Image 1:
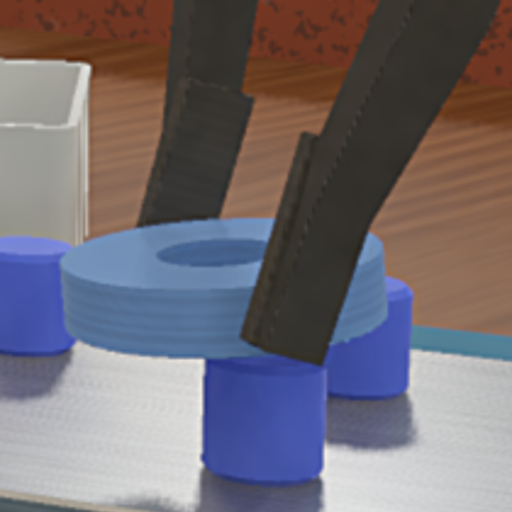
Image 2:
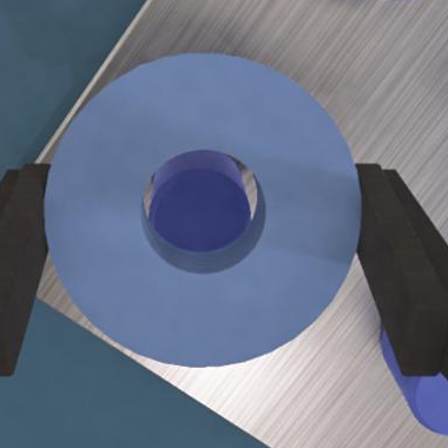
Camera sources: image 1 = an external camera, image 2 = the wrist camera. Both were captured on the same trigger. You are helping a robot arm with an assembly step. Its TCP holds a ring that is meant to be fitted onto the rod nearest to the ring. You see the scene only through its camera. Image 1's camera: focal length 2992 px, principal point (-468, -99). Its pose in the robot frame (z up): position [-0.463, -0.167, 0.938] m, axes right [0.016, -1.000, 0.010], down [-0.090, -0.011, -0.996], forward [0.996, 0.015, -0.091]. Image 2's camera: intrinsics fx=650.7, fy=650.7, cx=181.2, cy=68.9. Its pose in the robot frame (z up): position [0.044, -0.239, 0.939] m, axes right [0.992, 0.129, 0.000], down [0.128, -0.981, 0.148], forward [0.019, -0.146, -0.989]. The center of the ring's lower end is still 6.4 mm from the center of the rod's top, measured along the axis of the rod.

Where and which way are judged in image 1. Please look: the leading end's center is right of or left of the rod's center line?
left

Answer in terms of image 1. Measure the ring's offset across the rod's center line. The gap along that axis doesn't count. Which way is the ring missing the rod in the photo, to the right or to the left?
It's missing it to the left.

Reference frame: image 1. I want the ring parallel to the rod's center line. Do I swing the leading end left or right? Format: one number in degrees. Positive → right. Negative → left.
-6

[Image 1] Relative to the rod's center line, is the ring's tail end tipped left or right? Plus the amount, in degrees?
6° left

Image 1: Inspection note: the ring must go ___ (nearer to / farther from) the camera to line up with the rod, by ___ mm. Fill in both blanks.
Farther from, 2.8 mm

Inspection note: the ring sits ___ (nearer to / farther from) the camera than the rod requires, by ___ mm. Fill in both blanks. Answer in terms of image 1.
Nearer to, 2.8 mm

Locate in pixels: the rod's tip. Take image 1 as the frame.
(265, 353)

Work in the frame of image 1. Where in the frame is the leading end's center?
(225, 319)

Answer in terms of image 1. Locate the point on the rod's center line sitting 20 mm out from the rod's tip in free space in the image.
(268, 241)

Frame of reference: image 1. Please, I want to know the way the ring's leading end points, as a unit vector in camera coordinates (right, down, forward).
[0.10, 0.99, 0.09]

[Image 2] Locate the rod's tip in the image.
(200, 221)

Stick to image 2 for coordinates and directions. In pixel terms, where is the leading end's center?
(200, 195)

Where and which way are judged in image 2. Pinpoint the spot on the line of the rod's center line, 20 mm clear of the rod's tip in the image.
(203, 264)

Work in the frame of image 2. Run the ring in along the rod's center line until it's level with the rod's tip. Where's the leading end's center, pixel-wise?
(199, 185)

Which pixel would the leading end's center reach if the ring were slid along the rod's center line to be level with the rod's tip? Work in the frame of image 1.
(223, 354)
